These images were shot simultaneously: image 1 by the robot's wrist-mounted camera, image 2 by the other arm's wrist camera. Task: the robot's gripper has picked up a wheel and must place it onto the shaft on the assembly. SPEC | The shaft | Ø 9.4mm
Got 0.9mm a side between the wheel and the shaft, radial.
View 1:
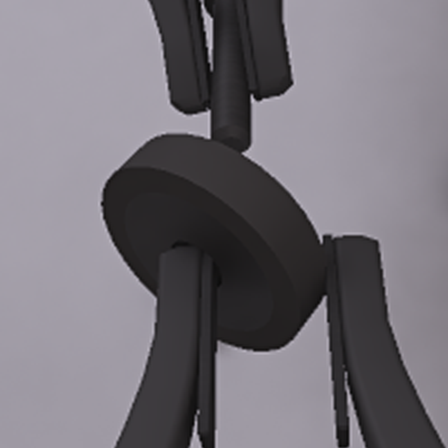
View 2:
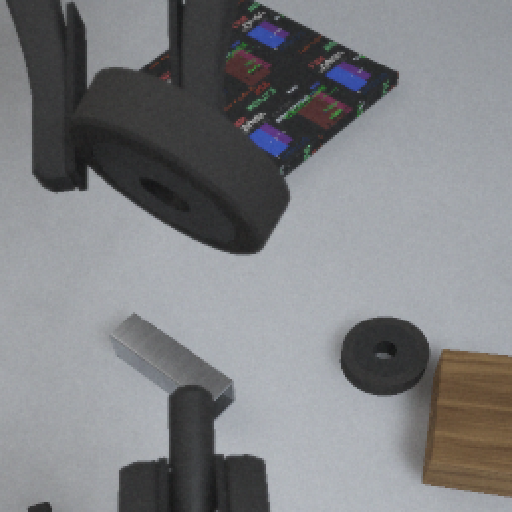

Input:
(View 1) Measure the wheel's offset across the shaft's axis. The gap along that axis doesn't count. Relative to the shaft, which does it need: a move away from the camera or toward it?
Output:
away
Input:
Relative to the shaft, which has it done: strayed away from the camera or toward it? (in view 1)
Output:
toward
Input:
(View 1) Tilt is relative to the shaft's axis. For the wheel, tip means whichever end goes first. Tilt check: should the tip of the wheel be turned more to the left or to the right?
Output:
left
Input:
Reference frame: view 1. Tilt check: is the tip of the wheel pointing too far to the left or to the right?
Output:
right
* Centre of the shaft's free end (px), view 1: [231, 146]
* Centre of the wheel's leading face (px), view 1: [228, 228]
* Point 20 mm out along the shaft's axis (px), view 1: [230, 215]
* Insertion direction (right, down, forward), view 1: [0.01, -0.82, 0.58]
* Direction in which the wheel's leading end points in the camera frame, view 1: [0.57, -0.67, 0.48]
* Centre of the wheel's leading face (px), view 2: [164, 195]
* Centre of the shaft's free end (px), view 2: [190, 388]
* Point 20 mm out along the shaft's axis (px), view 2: [187, 294]
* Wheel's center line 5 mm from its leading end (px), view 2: [177, 171]
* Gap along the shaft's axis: 34.7 mm
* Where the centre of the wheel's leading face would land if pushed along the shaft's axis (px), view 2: [168, 370]
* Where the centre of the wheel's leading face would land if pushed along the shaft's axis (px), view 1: [229, 98]
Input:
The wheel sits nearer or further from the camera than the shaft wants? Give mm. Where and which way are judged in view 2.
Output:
Nearer, 13.2 mm.
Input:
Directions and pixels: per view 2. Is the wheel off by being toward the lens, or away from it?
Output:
Toward the lens, 13.2 mm.
